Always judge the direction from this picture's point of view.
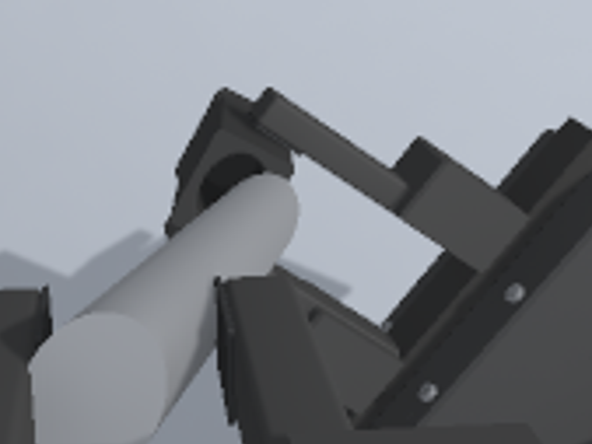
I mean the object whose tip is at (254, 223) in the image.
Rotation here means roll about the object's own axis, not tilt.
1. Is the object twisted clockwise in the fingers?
yes
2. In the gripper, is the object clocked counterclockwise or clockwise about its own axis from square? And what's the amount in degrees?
clockwise, 33°
